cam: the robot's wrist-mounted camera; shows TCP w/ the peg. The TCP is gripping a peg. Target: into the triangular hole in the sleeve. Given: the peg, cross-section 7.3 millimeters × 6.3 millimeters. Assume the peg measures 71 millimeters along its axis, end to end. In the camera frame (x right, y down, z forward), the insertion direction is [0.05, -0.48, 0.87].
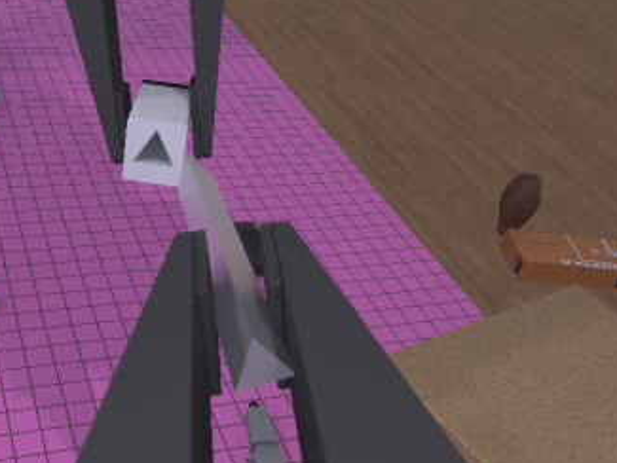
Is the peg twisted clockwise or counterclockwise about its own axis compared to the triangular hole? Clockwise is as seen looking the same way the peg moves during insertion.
Counterclockwise
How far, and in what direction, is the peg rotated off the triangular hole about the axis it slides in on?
22 degrees counterclockwise
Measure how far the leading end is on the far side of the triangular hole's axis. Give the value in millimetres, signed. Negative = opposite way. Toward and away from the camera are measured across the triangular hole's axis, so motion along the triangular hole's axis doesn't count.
-1.7
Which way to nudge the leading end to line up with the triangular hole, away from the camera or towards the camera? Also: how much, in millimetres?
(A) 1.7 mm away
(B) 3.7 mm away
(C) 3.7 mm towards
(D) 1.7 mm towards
A
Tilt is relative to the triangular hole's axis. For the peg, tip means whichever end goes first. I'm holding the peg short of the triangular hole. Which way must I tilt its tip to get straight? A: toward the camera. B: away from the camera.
A
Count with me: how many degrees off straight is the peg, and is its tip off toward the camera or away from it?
5 degrees, away from the camera.
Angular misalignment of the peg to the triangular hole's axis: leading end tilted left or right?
Left
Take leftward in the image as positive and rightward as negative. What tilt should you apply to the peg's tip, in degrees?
-8°
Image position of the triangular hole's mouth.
(154, 152)
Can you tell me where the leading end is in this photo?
(192, 172)
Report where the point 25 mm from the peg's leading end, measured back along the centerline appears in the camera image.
(209, 220)
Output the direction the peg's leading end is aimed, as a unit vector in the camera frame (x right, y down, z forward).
[-0.10, -0.42, 0.90]
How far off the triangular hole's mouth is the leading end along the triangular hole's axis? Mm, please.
11.1 mm
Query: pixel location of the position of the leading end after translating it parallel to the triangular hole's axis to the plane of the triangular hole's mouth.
(195, 152)
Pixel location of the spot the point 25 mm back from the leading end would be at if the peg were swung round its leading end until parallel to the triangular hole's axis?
(185, 229)
